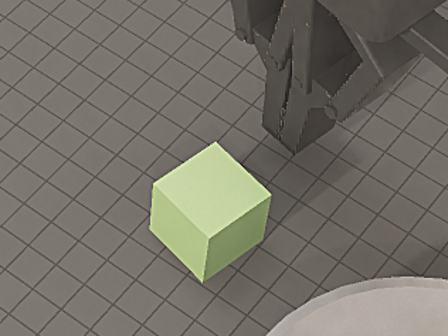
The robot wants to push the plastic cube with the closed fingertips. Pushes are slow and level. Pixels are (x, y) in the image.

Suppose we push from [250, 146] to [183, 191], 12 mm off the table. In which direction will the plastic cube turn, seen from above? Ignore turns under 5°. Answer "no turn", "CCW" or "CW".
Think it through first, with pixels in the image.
In the image, it goes mostly left.
The center of mass is at [209, 212].
The push's line passes above the center of mass.
Pushing left, above the center of mass, turns it counterclockwise.
Answer: CCW
